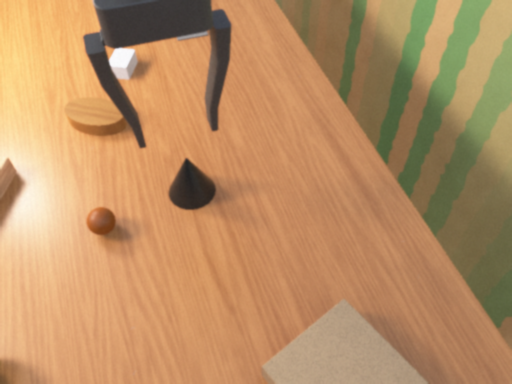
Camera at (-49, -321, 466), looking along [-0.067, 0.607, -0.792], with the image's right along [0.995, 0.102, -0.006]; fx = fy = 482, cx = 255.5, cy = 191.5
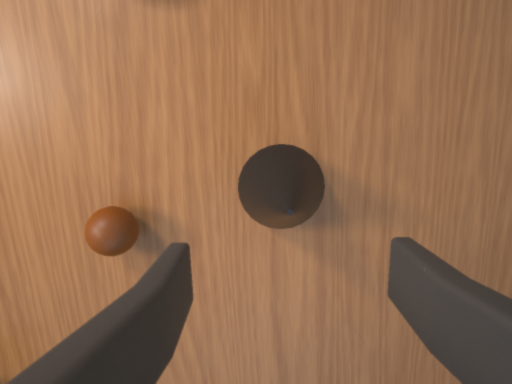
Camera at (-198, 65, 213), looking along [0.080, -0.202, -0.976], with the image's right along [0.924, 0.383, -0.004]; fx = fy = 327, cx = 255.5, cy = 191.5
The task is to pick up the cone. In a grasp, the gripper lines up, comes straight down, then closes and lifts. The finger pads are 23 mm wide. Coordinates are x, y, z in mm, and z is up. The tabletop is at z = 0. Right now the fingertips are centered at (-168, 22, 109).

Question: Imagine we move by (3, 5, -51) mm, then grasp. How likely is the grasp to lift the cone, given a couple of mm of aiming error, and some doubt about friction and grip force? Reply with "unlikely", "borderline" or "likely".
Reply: borderline
